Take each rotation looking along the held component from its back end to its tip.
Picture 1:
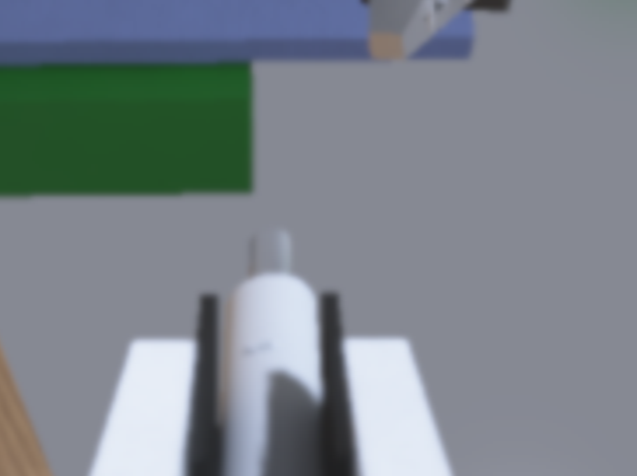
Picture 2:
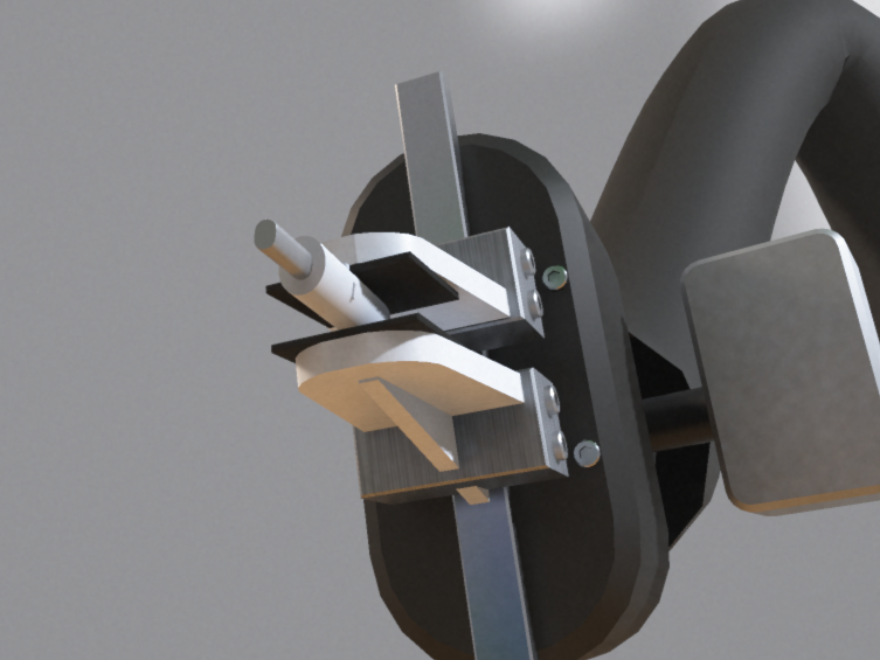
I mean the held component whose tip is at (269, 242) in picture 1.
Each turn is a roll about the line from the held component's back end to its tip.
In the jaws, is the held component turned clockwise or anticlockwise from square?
anticlockwise
